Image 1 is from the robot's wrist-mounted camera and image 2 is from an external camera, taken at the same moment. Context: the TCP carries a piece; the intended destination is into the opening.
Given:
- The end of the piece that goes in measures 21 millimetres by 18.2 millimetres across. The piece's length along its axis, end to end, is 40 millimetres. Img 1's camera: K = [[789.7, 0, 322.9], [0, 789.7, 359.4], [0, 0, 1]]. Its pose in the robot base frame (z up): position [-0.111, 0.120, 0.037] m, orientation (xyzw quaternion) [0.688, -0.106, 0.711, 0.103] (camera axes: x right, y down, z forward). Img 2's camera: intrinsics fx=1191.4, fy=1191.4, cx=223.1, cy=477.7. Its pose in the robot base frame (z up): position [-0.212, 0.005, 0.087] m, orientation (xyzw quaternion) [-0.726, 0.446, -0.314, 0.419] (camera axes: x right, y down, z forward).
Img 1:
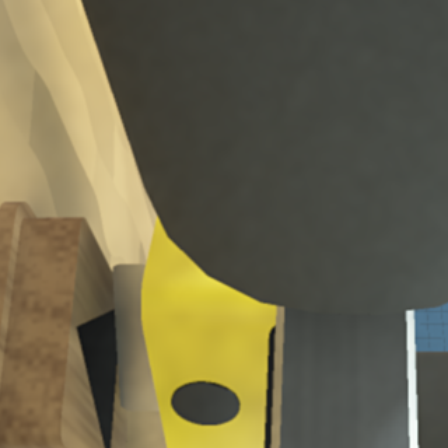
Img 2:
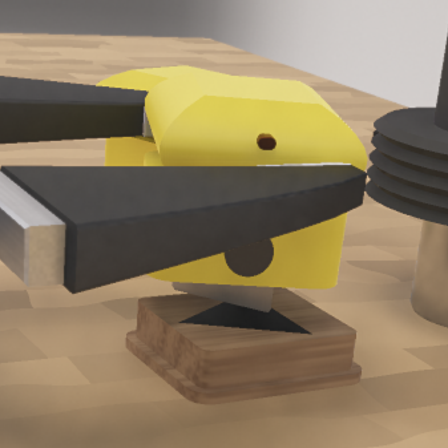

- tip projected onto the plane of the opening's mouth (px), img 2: [230, 305]
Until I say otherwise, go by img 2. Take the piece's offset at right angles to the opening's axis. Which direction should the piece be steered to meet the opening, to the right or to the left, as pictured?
It should be steered to the right.
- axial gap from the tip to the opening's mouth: 2.6 mm
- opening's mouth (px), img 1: [104, 367]
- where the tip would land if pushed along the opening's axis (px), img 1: [107, 326]
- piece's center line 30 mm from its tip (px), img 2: [248, 141]
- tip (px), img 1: [125, 326]
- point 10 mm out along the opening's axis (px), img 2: [250, 266]
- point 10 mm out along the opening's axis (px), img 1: [175, 366]
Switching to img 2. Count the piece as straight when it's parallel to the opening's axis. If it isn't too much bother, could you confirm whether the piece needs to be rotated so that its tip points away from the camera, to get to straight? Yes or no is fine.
No
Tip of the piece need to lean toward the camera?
Yes
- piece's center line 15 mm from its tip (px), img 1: [230, 329]
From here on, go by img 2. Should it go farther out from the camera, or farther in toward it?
Farther in toward the camera, 5.3 mm.
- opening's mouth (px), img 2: [246, 315]
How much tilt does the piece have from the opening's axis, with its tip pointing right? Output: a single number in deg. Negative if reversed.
-1
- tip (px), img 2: [231, 292]
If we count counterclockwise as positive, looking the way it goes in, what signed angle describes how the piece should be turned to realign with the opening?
21°
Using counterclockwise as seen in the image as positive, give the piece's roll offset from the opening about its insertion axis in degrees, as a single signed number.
-21
